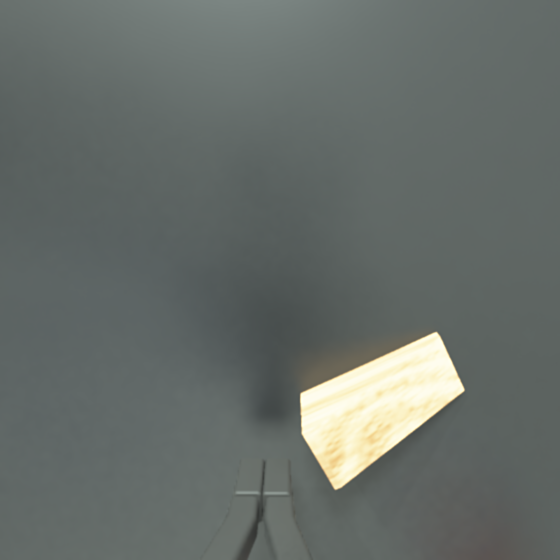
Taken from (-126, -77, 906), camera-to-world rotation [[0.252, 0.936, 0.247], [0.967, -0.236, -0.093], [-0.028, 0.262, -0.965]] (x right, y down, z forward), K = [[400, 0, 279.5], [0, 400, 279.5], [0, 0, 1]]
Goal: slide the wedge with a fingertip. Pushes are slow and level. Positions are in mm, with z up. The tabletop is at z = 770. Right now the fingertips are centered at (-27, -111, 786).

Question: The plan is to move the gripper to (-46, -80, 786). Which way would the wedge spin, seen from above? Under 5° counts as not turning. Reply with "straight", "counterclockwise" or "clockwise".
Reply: clockwise

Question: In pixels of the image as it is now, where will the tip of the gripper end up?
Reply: (340, 409)

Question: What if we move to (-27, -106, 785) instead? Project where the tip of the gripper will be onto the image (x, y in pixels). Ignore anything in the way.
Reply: (279, 466)
